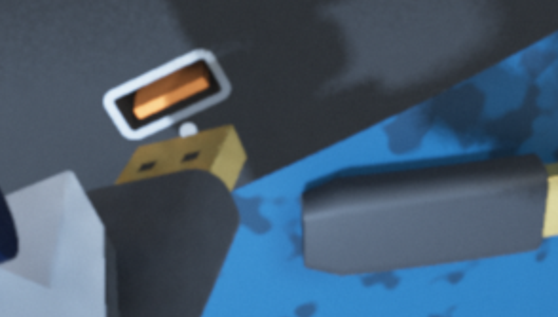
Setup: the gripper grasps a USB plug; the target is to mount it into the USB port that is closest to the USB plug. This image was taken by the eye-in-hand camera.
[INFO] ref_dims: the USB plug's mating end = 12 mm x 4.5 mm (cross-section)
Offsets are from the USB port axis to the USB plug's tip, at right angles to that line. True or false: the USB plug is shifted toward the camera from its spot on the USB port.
False
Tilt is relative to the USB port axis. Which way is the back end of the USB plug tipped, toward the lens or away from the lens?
Away from the lens
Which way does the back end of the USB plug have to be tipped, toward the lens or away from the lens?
Toward the lens
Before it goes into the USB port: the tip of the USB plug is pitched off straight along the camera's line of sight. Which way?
Toward the lens
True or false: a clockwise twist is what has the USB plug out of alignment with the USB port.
True
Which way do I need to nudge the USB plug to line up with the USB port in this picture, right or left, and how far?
Left, 3.2 mm
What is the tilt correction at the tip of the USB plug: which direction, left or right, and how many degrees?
Left, 15°
